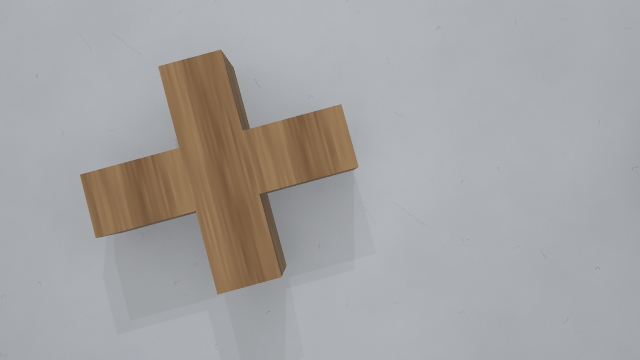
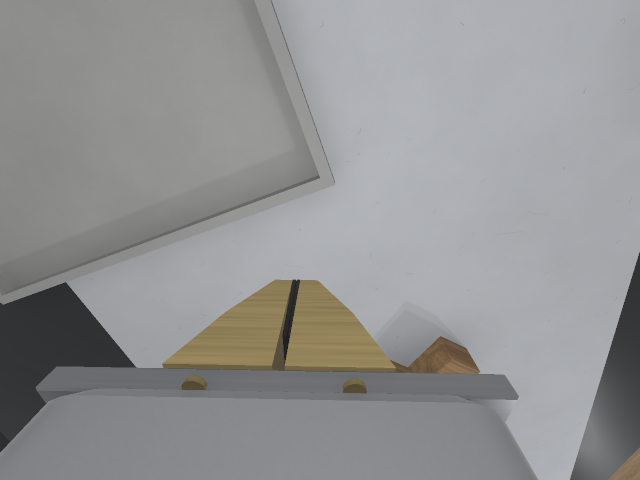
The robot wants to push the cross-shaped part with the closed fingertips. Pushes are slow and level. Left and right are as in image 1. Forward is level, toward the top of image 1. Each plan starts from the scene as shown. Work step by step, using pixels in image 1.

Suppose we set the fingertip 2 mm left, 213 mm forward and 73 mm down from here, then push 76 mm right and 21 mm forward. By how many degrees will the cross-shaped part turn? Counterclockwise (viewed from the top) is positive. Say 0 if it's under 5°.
Center of mass: (226, 172)
Path: (105, 115) to (263, 72)
Looking along the push, its line passes 41 mm left of the center of mass.
Pushing on the left turns it clockwise.
Answer: -45

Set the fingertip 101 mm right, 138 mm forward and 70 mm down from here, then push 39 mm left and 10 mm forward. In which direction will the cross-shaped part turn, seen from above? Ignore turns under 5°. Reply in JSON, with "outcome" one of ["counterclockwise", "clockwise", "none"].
Center of mass: (226, 172)
Path: (320, 274) to (237, 254)
Looking along the push, its line passes 36 mm left of the center of mass.
Pushing on the left turns it clockwise.
Answer: {"outcome": "clockwise"}

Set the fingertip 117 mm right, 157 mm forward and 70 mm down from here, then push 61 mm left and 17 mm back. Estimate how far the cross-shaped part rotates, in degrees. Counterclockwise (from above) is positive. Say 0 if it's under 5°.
Center of mass: (226, 172)
Path: (354, 233) to (223, 269)
Looking along the push, its line passes 44 mm left of the center of mass.
Pushing on the left turns it clockwise.
Answer: -31

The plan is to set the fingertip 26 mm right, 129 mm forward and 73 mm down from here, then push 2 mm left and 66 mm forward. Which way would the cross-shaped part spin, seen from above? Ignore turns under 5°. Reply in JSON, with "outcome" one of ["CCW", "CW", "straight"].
Center of mass: (226, 172)
Path: (162, 293) to (160, 154)
Looking along the push, its line passes 31 mm left of the center of mass.
Pushing on the left turns it clockwise.
Answer: {"outcome": "CW"}

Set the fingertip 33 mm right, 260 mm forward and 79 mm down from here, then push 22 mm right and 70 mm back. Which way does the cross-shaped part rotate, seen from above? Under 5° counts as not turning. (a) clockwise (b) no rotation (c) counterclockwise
Center of mass: (226, 172)
Path: (186, 24) to (228, 164)
The line of the push goes through the center of mass.
That leaves almost no lever to turn it.
Answer: b

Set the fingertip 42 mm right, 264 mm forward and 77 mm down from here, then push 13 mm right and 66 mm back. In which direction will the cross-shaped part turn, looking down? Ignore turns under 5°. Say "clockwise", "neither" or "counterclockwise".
Center of mass: (226, 172)
Path: (201, 15) to (225, 149)
Looking along the push, its line passes 1 mm left of the center of mass.
That leaves almost no lever to turn it.
Answer: neither
